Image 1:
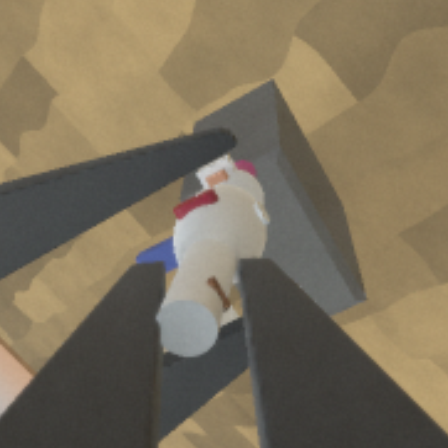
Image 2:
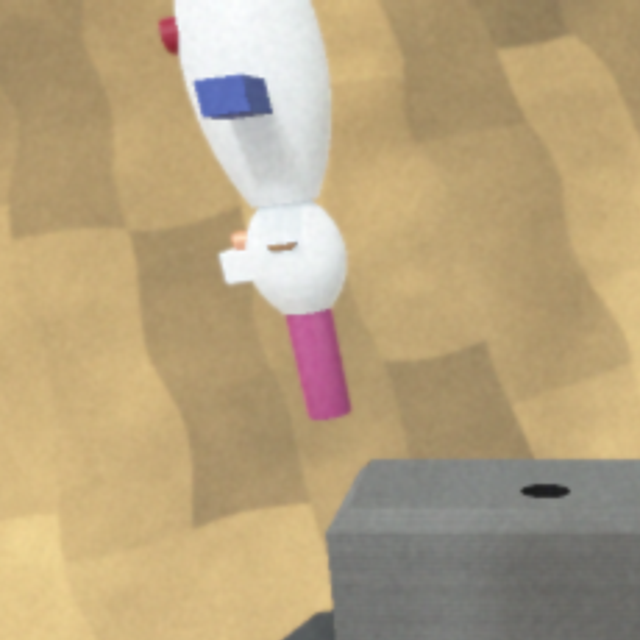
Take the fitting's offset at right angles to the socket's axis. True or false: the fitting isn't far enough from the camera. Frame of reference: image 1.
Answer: True
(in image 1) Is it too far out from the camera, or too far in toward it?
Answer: Too far in toward the camera, 24 mm.
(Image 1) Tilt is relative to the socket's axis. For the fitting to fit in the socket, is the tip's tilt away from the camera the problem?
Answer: Yes
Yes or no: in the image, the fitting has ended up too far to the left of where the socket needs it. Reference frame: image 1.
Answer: Yes
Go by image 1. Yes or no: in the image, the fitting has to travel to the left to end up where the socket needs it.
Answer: No
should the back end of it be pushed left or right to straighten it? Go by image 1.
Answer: right
